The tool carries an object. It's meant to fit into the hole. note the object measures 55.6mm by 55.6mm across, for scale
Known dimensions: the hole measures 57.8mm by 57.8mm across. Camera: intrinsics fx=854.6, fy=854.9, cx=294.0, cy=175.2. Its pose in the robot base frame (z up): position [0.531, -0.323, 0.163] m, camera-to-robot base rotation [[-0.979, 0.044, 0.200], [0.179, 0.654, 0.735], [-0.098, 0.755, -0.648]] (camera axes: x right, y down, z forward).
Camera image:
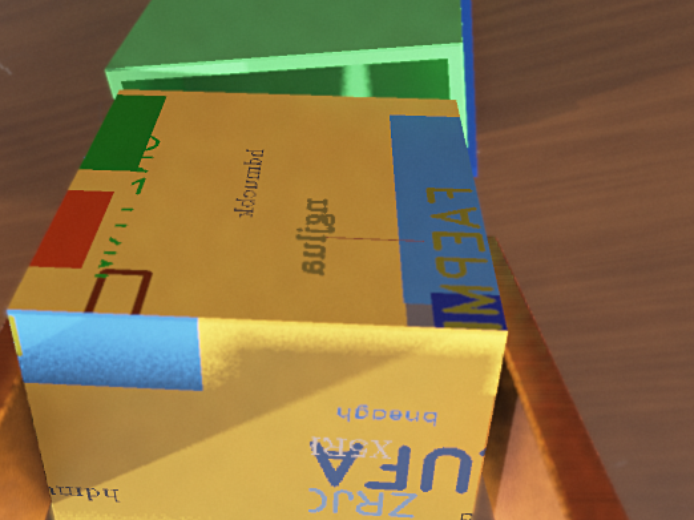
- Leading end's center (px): (286, 230)
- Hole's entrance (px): (302, 204)
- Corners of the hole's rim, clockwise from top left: (120, 81), (448, 58), (462, 312), (190, 316)
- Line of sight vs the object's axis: 36°
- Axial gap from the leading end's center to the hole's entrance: 9 mm
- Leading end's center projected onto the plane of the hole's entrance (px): (293, 200)
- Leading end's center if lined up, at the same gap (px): (295, 234)
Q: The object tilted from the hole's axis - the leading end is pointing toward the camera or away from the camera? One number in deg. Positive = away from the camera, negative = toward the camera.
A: 4
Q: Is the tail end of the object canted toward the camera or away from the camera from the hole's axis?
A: Toward
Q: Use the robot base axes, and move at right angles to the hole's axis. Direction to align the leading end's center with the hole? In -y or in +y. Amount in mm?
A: +y, 1 mm
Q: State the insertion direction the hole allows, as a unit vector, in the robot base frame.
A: [0.00, 0.24, -0.97]
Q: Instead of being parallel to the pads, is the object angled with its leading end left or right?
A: Right
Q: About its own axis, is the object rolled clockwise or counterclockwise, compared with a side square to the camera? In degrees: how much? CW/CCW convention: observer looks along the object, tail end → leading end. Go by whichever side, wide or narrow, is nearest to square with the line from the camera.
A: Counterclockwise, 5°
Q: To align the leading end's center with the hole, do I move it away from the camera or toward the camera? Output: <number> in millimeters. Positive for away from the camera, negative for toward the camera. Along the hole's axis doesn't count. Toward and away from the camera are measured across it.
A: 0
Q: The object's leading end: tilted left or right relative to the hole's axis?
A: Left
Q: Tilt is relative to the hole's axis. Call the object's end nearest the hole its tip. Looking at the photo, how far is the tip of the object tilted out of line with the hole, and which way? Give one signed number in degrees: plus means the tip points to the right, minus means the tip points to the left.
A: -4°
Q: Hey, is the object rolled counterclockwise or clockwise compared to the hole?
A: Clockwise
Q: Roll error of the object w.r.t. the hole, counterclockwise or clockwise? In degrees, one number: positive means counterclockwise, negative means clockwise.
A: -9
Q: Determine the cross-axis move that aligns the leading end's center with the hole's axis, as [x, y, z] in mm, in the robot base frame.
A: [-1.5, 0.9, 0.2]
